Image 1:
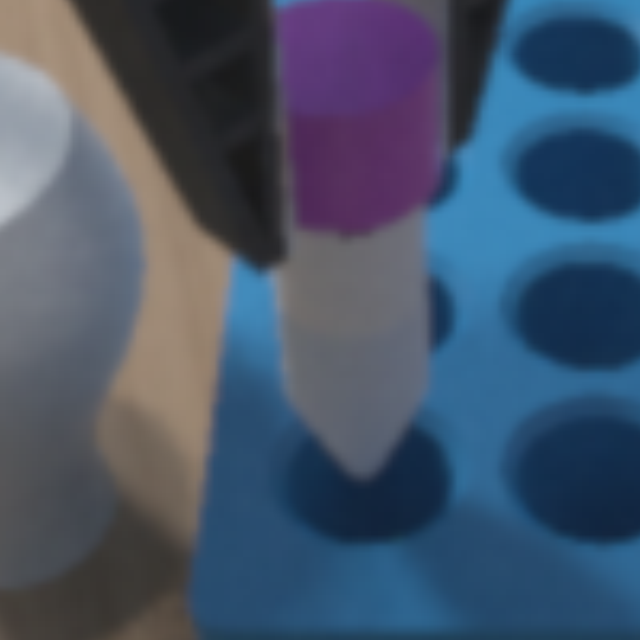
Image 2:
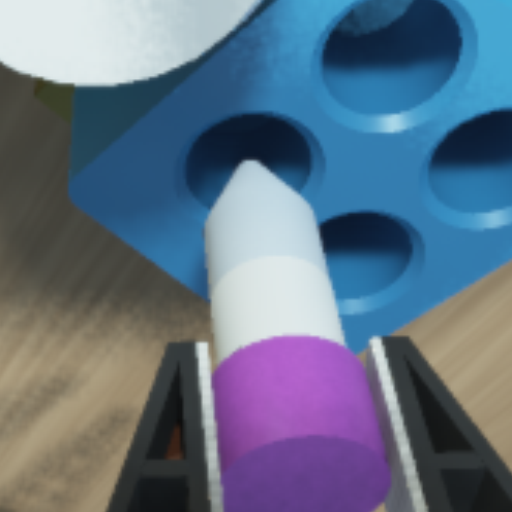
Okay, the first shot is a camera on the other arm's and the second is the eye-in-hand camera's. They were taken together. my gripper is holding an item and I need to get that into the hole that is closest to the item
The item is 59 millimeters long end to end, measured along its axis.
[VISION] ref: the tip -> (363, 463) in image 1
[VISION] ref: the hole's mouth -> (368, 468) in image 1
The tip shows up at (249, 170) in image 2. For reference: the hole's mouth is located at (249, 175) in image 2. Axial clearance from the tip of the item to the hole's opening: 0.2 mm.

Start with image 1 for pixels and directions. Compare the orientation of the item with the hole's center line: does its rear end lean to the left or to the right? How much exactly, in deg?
0°
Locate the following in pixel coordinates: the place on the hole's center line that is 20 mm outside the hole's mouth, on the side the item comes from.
(360, 347)
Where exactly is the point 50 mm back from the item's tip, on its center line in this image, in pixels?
(340, 125)
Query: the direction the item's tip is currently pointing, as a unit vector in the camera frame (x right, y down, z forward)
[-0.05, 0.66, 0.75]
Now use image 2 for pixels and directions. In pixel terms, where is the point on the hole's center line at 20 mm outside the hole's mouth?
(263, 261)
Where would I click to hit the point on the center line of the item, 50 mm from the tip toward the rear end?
(292, 426)
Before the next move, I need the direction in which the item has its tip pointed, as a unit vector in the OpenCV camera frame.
[-0.02, -0.70, 0.72]
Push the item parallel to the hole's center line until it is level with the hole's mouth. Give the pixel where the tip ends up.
(249, 170)
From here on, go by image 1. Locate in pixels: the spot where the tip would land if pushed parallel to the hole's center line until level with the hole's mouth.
(363, 464)
